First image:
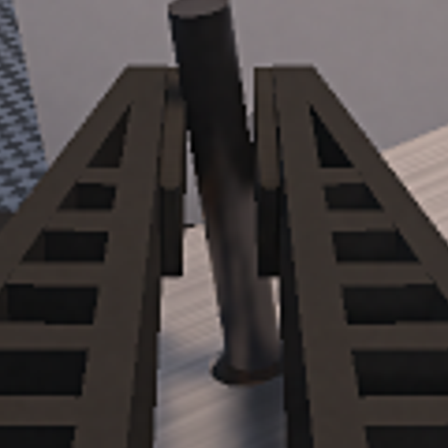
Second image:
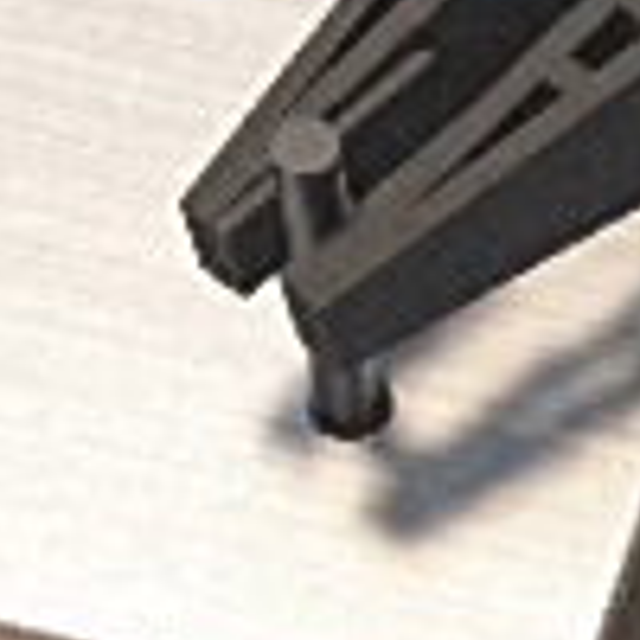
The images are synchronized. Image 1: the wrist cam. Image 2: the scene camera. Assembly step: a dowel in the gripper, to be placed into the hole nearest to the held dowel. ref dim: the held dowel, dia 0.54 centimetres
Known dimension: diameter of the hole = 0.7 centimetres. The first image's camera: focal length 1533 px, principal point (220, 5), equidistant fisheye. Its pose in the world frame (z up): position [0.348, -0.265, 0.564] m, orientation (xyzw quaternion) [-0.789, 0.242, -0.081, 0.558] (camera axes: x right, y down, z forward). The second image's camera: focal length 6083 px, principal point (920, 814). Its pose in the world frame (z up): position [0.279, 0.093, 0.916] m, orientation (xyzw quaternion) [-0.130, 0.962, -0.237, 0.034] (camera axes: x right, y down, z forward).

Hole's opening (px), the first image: (248, 363)
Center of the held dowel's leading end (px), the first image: (254, 354)
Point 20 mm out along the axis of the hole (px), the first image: (218, 183)
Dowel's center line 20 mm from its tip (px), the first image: (225, 172)
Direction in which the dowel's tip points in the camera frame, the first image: [0.14, 0.92, 0.36]
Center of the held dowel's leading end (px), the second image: (345, 390)
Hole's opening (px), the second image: (351, 402)
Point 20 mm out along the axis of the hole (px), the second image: (330, 273)
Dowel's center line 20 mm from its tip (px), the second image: (323, 260)
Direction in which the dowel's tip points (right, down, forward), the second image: [0.00, 0.47, 0.88]
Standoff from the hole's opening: 1 mm
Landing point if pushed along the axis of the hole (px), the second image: (346, 396)
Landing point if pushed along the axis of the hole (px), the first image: (255, 363)
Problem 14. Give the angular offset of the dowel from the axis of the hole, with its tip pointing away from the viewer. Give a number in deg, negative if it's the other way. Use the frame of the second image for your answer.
0
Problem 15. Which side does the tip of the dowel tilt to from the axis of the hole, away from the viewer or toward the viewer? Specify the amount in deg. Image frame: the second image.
0°
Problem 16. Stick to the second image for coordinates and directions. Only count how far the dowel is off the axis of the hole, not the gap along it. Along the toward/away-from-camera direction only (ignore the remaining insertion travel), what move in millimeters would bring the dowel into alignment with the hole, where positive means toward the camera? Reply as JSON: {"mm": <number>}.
{"mm": 1}
